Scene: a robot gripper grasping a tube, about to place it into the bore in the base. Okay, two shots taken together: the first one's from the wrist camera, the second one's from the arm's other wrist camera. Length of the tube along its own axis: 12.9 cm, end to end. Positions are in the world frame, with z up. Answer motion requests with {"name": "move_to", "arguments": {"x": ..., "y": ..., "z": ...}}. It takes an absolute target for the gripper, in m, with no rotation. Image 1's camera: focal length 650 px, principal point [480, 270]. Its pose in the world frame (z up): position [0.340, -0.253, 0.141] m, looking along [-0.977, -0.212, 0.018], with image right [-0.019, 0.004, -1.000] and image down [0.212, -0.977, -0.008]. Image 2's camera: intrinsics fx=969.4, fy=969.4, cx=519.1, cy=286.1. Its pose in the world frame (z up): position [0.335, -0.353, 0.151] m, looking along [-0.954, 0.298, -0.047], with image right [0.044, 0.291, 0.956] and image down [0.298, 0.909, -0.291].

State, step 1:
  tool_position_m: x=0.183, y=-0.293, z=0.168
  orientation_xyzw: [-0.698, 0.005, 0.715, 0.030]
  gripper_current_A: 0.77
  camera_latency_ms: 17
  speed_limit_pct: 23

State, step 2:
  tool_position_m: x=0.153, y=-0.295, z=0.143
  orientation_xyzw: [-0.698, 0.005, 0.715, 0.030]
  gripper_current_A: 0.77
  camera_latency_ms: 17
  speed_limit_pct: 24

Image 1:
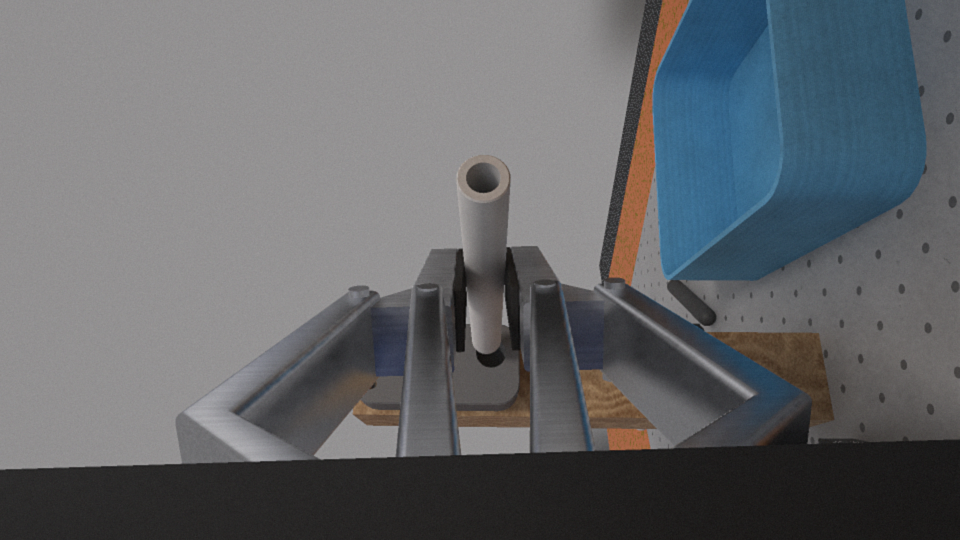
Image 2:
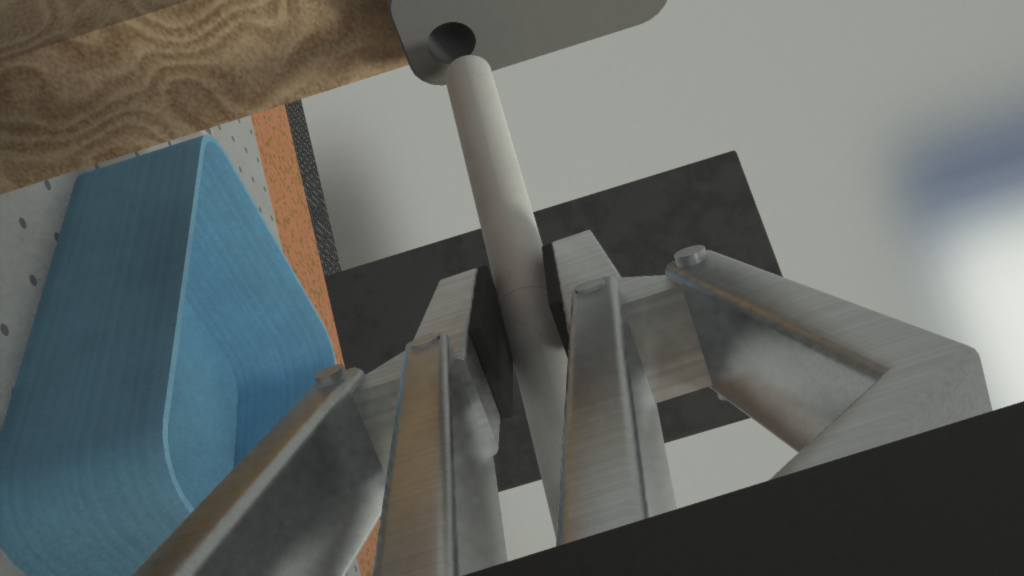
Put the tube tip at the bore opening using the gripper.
{"name": "move_to", "arguments": {"x": 0.146, "y": -0.303, "z": 0.141}}
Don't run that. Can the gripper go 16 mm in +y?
{"name": "move_to", "arguments": {"x": 0.153, "y": -0.279, "z": 0.143}}
